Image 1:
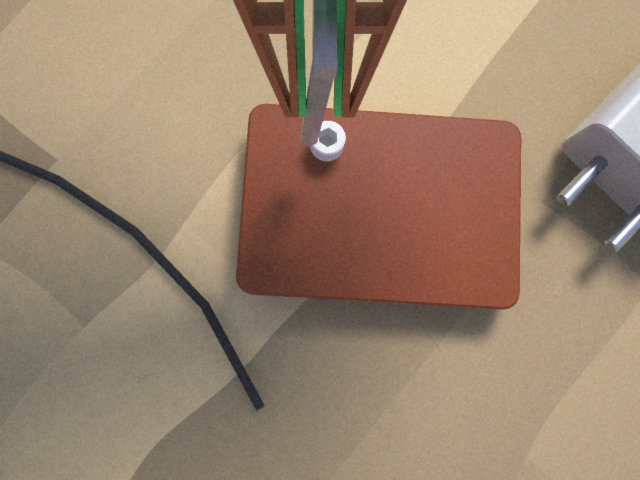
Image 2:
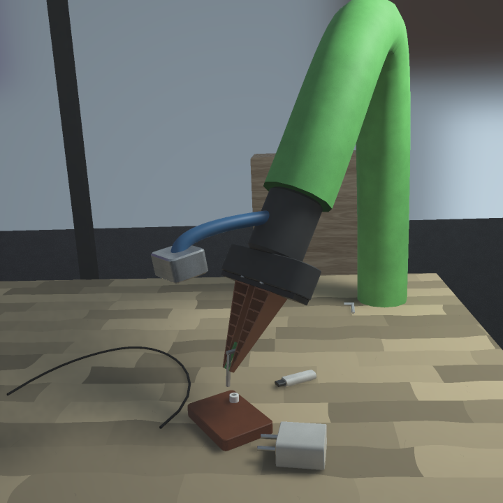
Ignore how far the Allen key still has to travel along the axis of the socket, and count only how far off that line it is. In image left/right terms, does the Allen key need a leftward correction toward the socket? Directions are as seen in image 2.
No
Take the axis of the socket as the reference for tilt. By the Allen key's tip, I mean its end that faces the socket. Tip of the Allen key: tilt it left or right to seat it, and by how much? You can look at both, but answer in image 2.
Right by 5°
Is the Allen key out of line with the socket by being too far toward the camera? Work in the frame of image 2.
No
